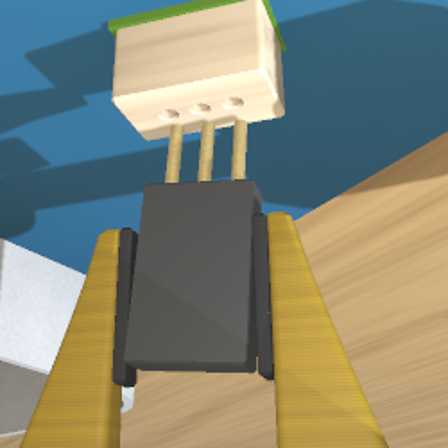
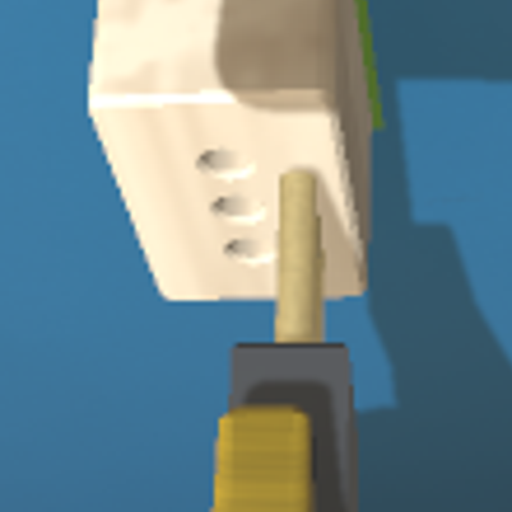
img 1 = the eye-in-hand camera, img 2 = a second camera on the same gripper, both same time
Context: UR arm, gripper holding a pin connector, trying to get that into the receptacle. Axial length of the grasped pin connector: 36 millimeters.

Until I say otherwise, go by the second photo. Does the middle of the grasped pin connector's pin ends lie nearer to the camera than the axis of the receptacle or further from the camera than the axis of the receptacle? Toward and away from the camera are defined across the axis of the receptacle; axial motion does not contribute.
Nearer

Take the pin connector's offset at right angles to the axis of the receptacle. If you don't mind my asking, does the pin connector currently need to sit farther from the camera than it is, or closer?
farther

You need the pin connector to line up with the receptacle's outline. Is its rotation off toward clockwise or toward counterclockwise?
It's off toward clockwise.

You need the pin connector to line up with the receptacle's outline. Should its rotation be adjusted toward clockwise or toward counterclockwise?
It should be adjusted toward counterclockwise.

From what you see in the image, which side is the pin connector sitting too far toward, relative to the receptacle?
The right

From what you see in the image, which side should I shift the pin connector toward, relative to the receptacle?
The left

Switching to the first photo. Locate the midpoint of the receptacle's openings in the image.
[200, 109]

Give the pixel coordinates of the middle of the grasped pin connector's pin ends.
[208, 125]

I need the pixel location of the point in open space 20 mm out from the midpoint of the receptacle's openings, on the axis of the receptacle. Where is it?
[200, 234]

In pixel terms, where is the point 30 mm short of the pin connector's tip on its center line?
[193, 321]

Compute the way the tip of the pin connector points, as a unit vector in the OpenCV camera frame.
[0.07, -0.88, 0.46]

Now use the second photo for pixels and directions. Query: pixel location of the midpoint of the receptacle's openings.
[238, 209]

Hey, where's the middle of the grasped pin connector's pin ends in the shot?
[303, 217]

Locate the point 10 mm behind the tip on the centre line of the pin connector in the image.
[299, 381]

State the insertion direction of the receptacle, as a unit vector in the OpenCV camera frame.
[0.03, -0.88, 0.47]

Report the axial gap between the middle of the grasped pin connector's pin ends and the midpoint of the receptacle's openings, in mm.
0.6 mm

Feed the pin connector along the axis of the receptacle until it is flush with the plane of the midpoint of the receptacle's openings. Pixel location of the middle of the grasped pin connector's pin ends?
[303, 207]

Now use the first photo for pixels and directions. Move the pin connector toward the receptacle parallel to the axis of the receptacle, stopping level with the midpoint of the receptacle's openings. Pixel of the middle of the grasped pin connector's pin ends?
[208, 121]
